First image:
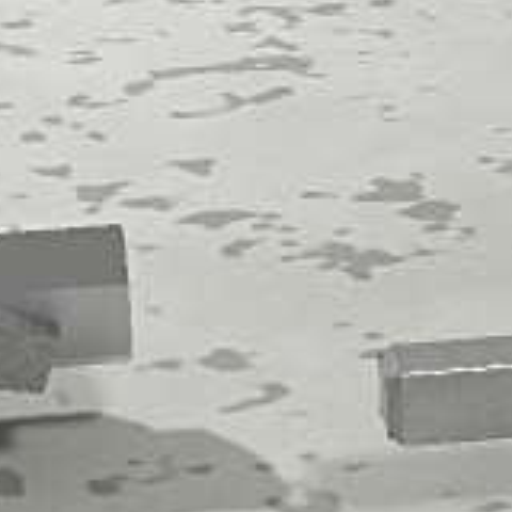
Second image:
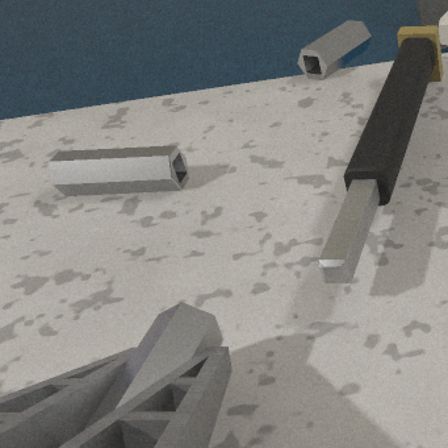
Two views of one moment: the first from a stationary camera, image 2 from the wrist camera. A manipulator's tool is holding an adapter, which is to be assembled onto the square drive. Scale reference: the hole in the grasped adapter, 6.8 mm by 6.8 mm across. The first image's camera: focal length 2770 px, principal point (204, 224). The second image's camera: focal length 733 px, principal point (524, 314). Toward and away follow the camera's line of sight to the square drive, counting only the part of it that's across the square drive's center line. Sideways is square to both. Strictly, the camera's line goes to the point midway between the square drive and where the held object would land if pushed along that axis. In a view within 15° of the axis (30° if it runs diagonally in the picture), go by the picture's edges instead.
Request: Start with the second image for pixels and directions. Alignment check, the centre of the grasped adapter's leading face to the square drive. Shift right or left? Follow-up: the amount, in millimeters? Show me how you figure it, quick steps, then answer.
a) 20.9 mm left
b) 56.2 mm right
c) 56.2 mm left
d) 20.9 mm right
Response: Leading end at (191, 326), square drive at (334, 274)
Gap along the axis ≈ 18.5 mm
Pushed straight on, it lands at (223, 271)
Its miss has a component of 100.6 px left
Scale that way ≈ 4.81 px/mm
Offset = 100.6 / 4.81 = 20.9 mm
Final answer: d

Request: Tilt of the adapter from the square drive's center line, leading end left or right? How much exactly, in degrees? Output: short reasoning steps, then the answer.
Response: Leading end at (191, 326)
10 mm back along its center line: (171, 360)
If it were straight, that would be at (171, 360)
The difference has a component of 0.0 px right
At about 5.71 px/mm, that's 0.0 / 5.71 = 0.0 mm
Its back end leans asin(0.0 / 10) = 0° that way
Final answer: 0°

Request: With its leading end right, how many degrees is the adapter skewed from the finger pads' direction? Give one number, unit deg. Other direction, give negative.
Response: 0

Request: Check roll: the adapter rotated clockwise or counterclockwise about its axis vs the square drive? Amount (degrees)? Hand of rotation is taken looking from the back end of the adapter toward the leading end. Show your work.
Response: Across its leading end, its midline runs from (170, 307) to (212, 344)
Matched to the square drive, that would run from (182, 304) to (200, 347)
So it's rolled about 28° counterclockwise
Final answer: Counterclockwise, 28°

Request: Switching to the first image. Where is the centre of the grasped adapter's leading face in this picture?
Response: (127, 293)

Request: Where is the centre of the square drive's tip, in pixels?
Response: (382, 396)

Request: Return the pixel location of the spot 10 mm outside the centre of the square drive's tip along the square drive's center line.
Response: (255, 407)

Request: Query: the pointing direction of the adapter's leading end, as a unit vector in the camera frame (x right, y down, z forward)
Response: [0.99, -0.08, 0.06]

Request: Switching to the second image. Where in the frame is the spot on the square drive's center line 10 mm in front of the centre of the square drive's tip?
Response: (323, 302)

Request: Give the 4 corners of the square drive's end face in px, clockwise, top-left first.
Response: (319, 264), (343, 264), (348, 283), (324, 284)

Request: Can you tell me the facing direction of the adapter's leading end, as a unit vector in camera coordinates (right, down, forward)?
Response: [0.03, -0.63, 0.77]

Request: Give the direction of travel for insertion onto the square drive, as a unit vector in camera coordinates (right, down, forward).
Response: [0.03, -0.63, 0.77]

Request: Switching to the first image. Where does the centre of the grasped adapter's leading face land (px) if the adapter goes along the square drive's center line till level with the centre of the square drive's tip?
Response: (341, 276)

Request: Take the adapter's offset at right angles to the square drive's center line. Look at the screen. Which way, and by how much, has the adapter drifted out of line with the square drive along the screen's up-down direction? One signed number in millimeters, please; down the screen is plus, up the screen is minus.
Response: -10.1 mm
